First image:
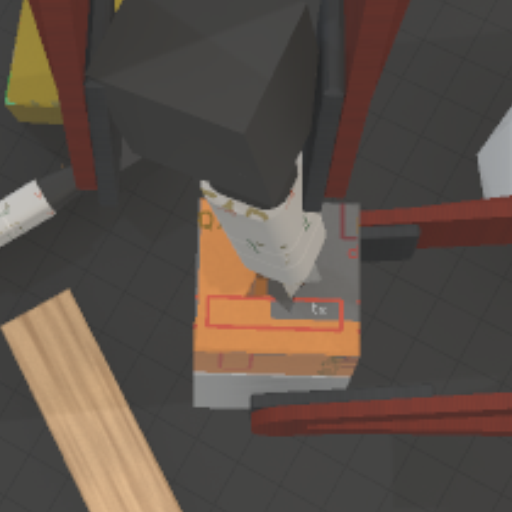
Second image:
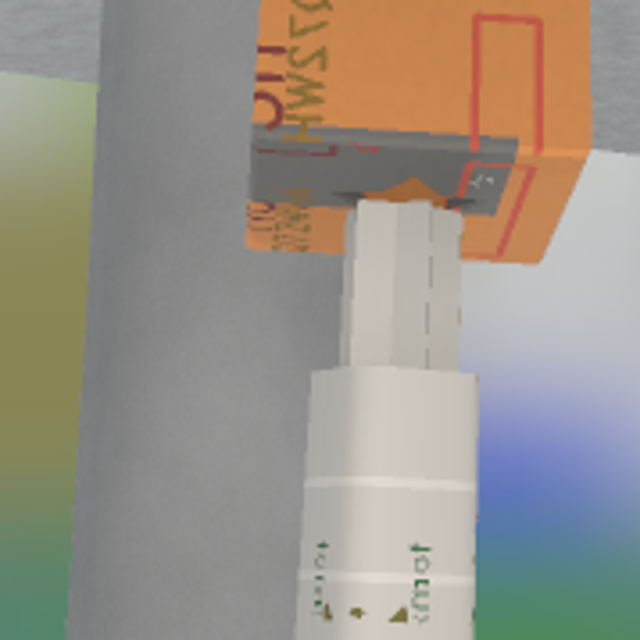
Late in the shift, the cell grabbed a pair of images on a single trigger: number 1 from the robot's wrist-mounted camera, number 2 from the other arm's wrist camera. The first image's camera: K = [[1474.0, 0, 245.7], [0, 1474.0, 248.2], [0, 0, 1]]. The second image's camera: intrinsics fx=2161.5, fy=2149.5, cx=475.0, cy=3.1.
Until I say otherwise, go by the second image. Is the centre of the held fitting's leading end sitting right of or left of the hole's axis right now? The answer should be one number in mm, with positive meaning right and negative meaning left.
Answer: -0.4
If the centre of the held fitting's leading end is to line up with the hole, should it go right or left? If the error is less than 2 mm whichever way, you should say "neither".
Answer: neither
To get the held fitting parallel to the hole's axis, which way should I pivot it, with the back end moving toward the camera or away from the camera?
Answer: toward
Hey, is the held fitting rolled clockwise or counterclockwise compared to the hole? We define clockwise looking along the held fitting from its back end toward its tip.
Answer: clockwise
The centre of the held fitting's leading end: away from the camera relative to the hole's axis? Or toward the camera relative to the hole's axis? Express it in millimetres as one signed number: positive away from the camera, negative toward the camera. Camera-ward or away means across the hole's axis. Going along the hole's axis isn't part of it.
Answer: -2.0
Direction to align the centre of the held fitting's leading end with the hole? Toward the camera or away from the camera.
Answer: away
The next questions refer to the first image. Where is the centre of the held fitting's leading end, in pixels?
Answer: x=293, y=270
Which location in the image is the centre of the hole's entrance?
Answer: x=278, y=275
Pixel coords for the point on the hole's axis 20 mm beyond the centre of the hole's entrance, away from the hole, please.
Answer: x=287, y=225
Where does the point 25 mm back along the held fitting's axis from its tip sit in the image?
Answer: x=266, y=205
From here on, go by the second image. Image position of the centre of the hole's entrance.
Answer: x=407, y=206
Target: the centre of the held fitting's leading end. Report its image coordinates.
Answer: x=401, y=208
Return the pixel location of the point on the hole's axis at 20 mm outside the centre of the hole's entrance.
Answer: x=397, y=508
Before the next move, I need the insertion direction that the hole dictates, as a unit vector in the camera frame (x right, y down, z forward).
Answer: [0.02, -0.90, 0.43]
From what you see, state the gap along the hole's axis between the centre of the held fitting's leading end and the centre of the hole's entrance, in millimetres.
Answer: 0.9
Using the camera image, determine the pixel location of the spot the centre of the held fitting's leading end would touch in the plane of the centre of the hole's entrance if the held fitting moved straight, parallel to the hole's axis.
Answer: x=402, y=195
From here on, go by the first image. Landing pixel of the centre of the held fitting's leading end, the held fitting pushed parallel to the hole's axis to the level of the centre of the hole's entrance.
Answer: x=293, y=272
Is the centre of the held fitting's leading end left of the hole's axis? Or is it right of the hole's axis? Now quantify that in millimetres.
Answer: 1.9 mm right
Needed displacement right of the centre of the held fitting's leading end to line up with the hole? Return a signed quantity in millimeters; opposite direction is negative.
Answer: -1.9
